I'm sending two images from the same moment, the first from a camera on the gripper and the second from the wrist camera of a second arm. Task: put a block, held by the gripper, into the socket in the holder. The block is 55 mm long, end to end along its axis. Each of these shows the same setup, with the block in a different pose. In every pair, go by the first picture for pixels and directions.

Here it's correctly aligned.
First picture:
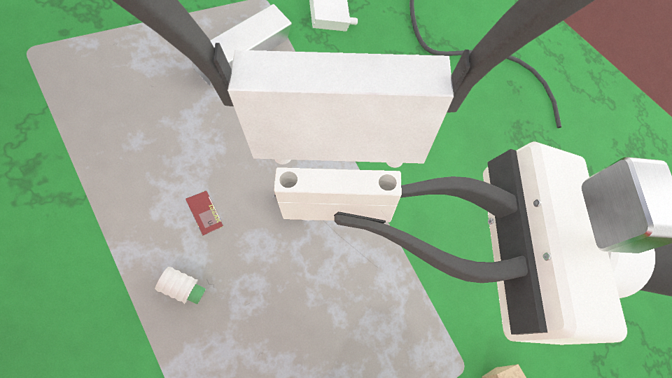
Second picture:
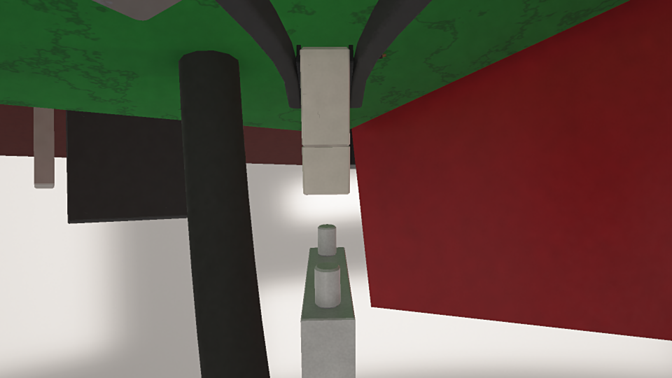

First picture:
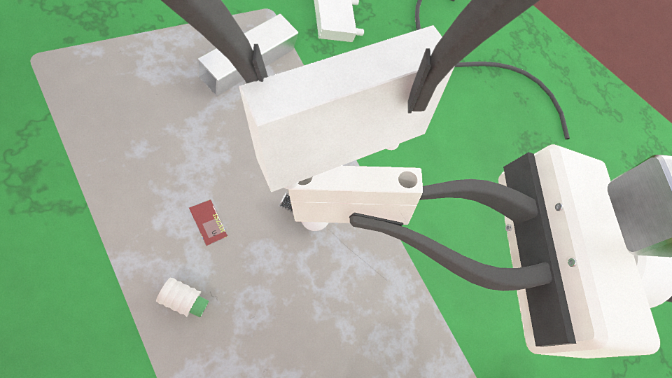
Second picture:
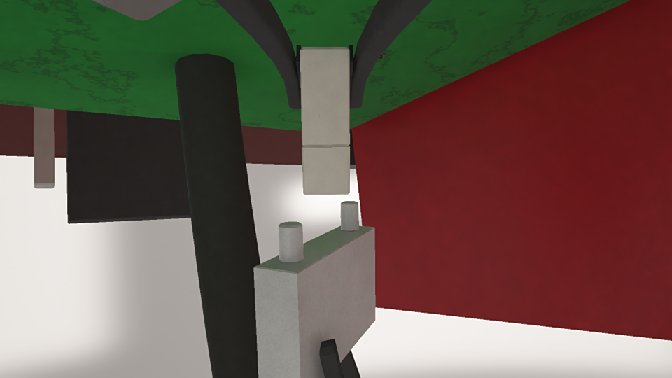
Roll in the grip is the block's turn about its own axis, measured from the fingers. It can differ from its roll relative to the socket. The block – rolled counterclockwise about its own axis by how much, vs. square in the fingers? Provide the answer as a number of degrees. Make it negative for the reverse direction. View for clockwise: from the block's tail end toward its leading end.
+27

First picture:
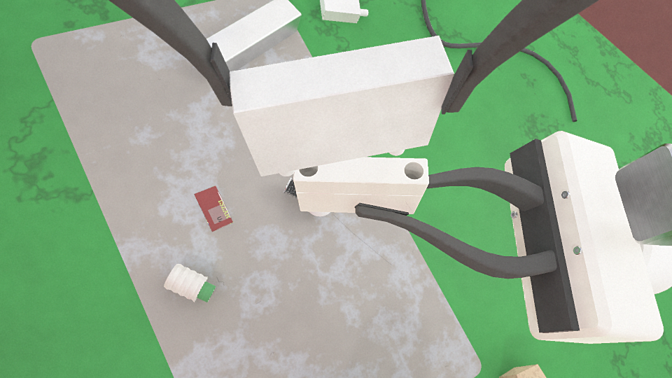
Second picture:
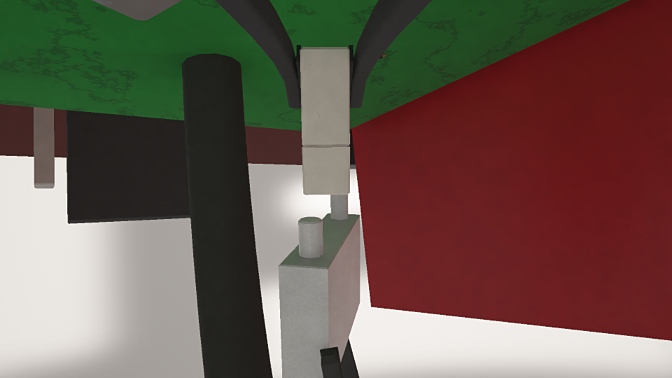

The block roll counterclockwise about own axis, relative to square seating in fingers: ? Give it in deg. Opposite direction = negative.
+13

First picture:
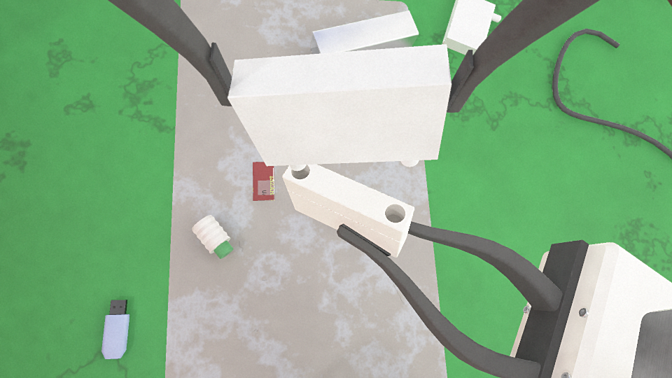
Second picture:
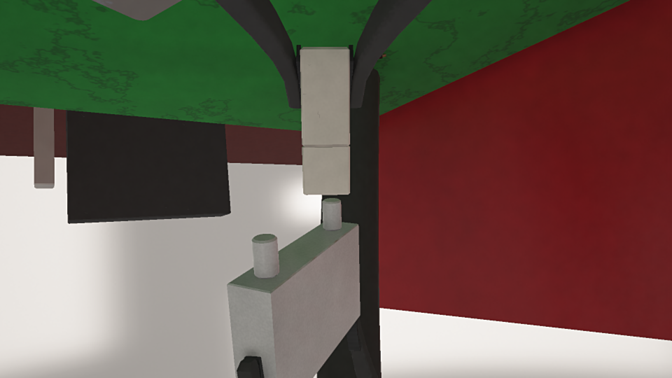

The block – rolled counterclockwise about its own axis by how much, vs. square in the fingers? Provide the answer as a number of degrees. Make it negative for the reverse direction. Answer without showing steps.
0

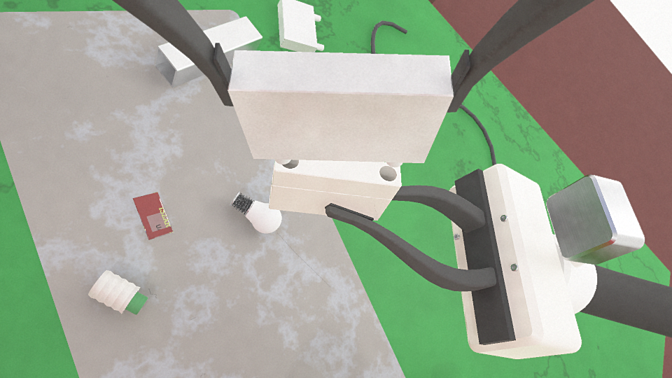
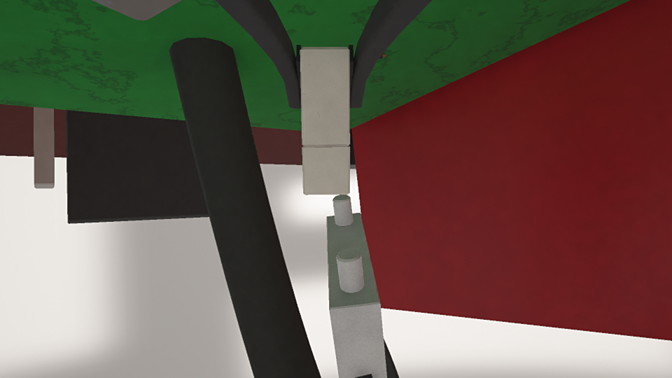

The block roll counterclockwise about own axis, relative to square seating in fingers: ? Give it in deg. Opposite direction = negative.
0
